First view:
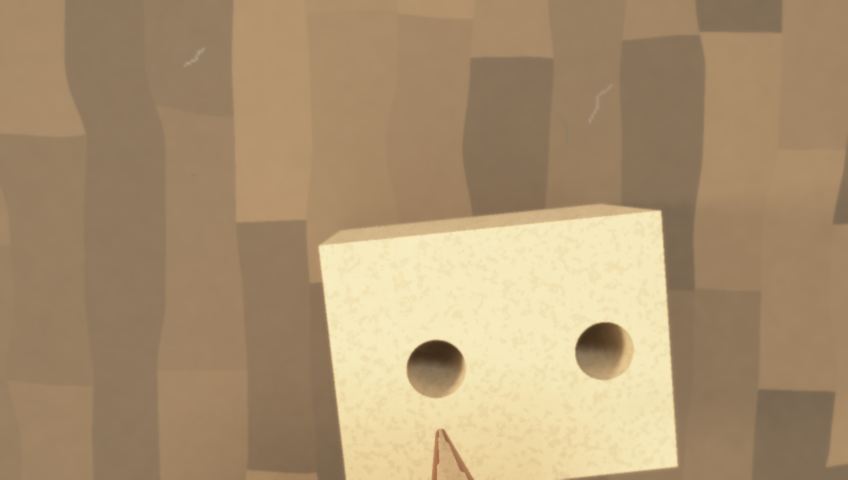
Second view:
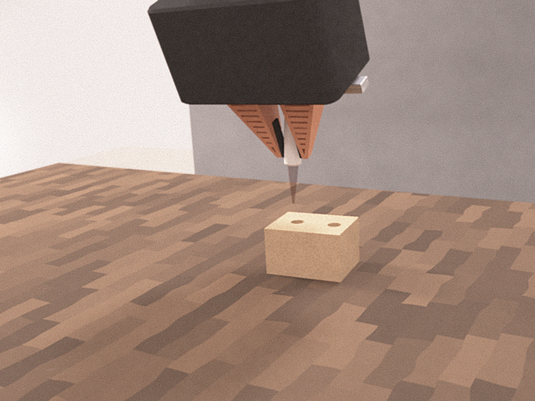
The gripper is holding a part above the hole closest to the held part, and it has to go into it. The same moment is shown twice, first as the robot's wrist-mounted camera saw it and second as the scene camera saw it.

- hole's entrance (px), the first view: x=436, y=369
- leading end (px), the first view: x=440, y=433
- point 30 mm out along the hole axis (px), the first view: x=448, y=449
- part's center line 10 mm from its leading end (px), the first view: x=448, y=465
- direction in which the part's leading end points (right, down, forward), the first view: [-0.06, -0.09, 0.99]
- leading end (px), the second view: x=293, y=203
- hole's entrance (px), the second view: x=297, y=221
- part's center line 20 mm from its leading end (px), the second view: x=293, y=173
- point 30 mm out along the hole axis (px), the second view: x=295, y=178
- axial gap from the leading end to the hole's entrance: 14 mm
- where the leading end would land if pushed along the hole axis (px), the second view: x=294, y=223
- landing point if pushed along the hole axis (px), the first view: x=436, y=398

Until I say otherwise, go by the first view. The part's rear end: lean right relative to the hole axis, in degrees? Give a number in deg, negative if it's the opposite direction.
2

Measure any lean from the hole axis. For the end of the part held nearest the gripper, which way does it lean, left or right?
right

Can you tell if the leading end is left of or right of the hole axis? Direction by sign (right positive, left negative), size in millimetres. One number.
-1

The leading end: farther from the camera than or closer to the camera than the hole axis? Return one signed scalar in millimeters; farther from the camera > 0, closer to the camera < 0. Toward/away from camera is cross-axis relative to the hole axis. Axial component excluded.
5
